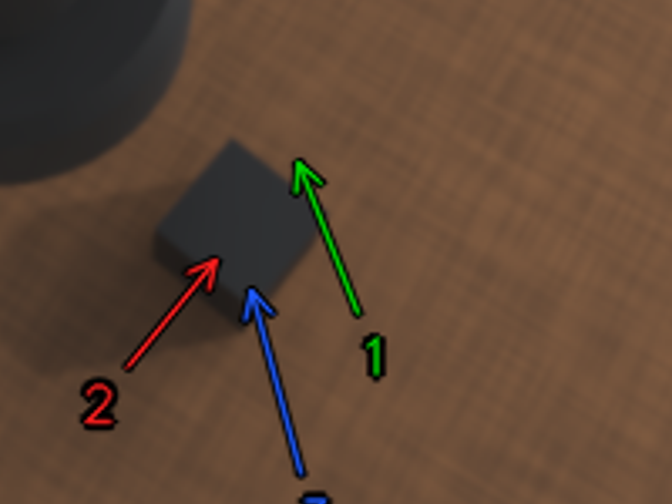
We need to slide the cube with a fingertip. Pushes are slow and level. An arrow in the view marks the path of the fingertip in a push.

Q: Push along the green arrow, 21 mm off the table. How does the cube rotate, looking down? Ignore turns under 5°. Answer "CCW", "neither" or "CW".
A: CCW

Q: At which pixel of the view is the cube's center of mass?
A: [237, 236]

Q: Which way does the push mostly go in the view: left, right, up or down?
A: up
